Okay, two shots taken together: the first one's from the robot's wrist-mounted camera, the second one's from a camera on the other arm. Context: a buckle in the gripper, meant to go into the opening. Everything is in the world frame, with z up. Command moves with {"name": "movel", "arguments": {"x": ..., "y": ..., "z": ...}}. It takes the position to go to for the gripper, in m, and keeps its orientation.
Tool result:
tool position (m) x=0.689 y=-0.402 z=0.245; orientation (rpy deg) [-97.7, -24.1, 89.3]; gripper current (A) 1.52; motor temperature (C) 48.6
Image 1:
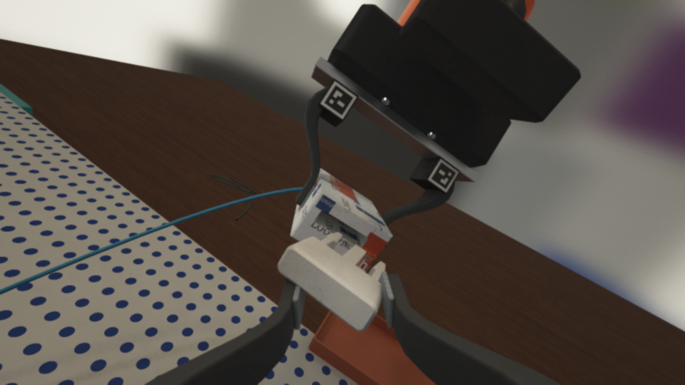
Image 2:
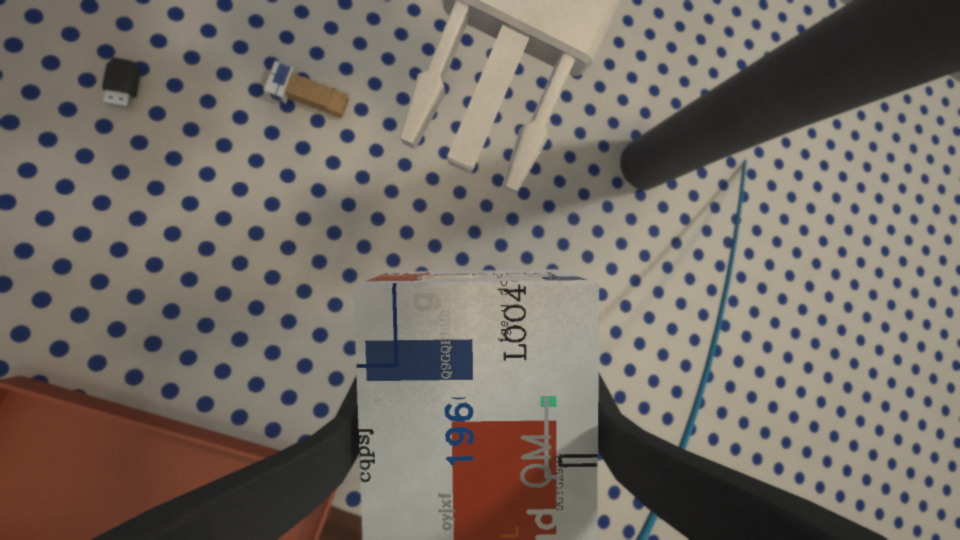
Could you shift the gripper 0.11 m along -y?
{"name": "movel", "arguments": {"x": 0.689, "y": -0.512, "z": 0.245}}
